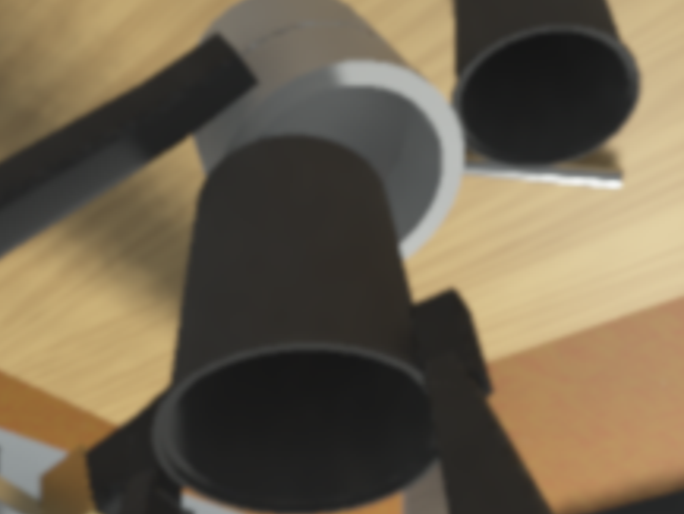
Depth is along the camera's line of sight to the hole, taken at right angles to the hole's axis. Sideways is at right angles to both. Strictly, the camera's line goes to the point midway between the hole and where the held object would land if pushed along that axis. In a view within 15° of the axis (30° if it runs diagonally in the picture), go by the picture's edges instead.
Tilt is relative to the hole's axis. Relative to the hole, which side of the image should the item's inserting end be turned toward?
Left
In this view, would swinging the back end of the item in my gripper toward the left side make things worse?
Yes
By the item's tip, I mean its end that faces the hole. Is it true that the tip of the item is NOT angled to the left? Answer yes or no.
yes
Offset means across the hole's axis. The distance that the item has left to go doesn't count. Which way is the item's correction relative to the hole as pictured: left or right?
Right
